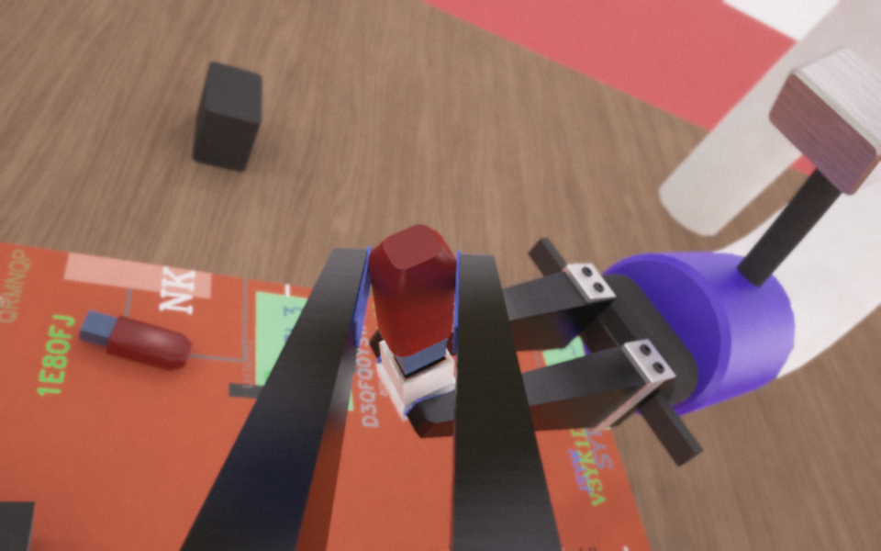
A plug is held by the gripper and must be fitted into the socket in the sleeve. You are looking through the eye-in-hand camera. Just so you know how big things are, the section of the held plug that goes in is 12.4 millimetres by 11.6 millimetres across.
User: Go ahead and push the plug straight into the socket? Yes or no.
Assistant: Yes. It's lined up and straight, so slide it straight in.
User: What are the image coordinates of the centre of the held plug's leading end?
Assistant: (415,348)
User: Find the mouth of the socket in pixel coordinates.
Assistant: (416,351)
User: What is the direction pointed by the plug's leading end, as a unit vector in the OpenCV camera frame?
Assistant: [-0.01, 0.52, 0.86]
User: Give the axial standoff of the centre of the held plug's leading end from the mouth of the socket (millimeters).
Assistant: 2.2 mm
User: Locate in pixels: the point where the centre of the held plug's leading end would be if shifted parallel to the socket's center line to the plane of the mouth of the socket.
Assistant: (416,351)
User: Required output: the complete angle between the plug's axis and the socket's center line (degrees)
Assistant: 0°
